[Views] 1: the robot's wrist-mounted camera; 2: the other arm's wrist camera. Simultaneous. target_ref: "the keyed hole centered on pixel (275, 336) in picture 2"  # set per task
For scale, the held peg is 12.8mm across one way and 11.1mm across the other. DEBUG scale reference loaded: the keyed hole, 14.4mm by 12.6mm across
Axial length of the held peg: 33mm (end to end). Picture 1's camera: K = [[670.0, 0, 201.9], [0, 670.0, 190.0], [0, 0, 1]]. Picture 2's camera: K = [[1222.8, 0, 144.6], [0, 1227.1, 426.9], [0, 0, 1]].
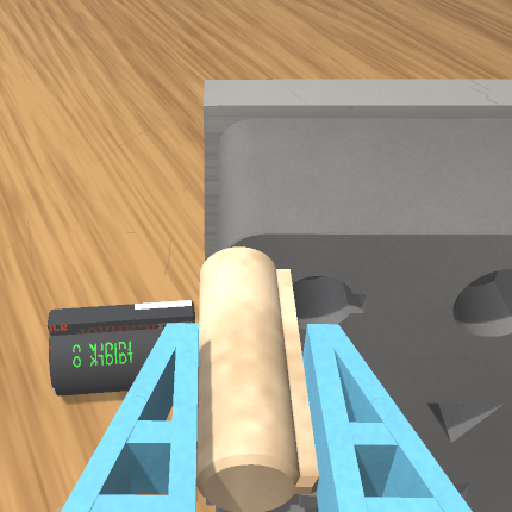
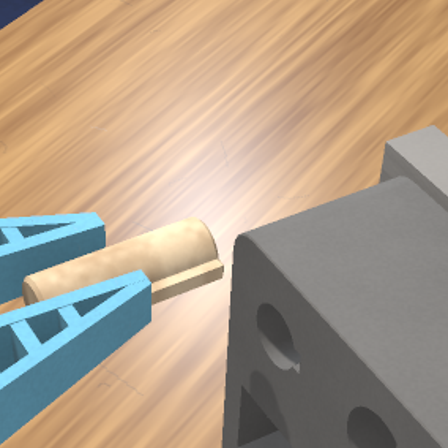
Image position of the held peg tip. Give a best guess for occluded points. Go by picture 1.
(238, 272)

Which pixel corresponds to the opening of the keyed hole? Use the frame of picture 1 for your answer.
(315, 303)

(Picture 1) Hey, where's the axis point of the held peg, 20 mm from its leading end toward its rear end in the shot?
(244, 388)

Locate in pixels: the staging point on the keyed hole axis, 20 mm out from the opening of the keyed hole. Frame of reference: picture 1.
(334, 407)

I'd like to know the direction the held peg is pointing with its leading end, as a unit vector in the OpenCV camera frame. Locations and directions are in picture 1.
[0.01, -0.60, 0.80]

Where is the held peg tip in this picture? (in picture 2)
(204, 245)

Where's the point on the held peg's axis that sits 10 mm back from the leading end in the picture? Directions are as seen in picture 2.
(154, 264)

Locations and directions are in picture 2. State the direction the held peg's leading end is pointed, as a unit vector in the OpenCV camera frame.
[0.88, -0.36, 0.30]

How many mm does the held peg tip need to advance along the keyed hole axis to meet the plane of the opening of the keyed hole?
7 mm

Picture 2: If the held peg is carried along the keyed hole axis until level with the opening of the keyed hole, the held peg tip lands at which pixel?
(240, 233)

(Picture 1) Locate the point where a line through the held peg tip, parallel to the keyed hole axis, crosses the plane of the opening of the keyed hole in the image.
(236, 240)

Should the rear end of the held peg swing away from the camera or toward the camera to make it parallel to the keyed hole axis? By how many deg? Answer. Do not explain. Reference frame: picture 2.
1° toward

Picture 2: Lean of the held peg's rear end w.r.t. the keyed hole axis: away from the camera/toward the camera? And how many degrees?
1° away

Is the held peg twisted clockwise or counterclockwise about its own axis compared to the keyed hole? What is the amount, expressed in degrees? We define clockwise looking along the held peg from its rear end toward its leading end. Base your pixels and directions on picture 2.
1° clockwise

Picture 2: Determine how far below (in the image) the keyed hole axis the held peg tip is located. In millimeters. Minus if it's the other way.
-19

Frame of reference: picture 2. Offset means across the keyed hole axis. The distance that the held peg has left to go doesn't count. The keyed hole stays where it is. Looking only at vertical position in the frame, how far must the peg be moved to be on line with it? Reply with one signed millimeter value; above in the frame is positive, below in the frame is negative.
-19 mm

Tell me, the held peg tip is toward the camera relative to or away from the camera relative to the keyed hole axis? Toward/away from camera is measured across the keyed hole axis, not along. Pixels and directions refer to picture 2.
Toward
